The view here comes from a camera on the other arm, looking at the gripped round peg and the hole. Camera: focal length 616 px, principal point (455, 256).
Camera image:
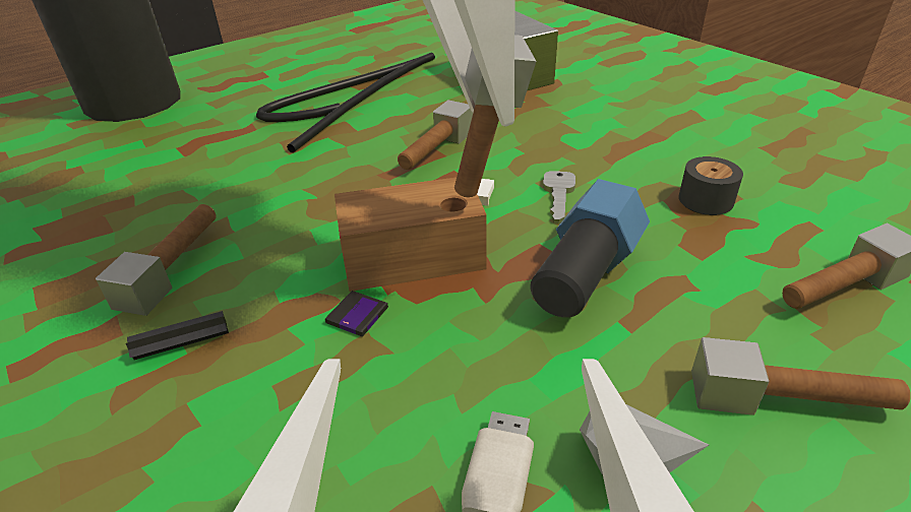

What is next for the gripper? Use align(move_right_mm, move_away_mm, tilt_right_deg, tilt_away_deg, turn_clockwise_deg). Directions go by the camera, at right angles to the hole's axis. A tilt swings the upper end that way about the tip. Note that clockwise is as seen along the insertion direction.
align(-6.0, 6.1, -13, 7, 0)
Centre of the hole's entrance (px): (453, 203)
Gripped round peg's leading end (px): (465, 190)
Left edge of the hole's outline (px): (440, 203)
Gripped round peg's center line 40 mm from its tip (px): (486, 115)
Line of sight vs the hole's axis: 57°
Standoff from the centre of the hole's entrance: 11 mm
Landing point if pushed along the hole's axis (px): (466, 210)
